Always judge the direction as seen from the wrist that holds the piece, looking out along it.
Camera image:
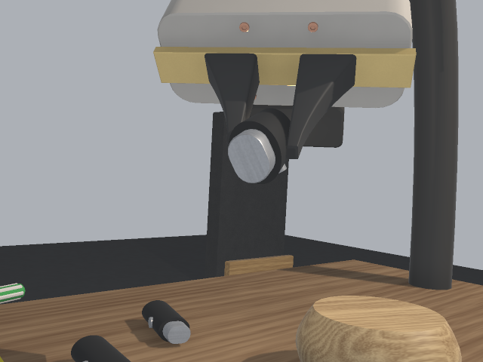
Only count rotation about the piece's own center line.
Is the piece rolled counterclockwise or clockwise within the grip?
Clockwise
